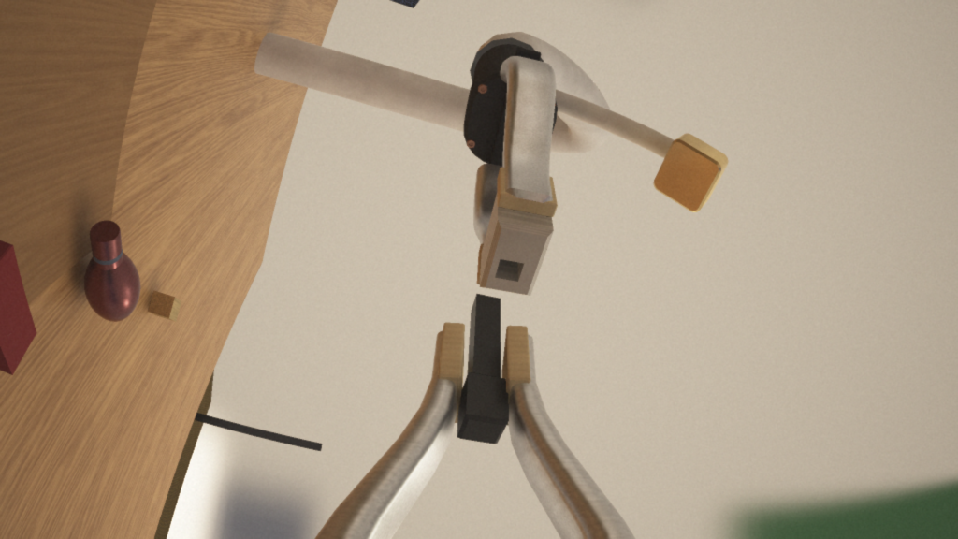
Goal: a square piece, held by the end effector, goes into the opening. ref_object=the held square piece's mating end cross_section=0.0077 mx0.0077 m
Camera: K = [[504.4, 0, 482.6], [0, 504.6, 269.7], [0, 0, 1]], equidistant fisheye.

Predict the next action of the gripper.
Swing the square piece's rear end 3° away from the camera, pivoting on its leading end. Roll it 3° counterclockwise, as seen from its rear end. Shift the square piece 7.9 mm right and 3.8 mm away from the camera. Then slide it straight in.
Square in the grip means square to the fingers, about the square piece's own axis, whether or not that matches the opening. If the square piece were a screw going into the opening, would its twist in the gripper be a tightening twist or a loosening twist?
It would be a tightening twist of 12 degrees.
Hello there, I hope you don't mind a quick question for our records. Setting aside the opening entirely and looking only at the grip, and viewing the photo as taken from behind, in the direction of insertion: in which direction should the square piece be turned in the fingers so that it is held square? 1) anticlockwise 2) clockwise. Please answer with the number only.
1
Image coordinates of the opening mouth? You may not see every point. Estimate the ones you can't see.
(509,270)
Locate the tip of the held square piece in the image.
(485,304)
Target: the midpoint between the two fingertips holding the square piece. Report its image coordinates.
(484,348)
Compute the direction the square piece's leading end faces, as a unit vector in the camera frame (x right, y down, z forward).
[0.02, -0.60, 0.80]
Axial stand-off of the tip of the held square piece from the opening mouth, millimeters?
21.3 mm
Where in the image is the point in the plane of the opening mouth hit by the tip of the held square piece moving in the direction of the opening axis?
(487,262)
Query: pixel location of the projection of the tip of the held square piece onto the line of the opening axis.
(510,312)
